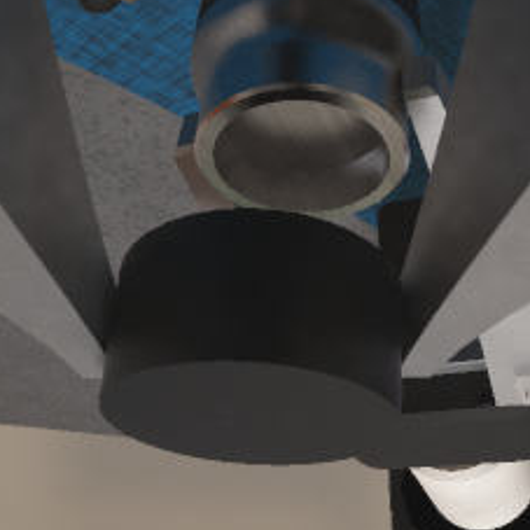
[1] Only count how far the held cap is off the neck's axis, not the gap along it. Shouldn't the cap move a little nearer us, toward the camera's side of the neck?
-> No

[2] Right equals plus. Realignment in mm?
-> 5.5 mm

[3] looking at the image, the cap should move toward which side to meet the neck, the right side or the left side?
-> the right side
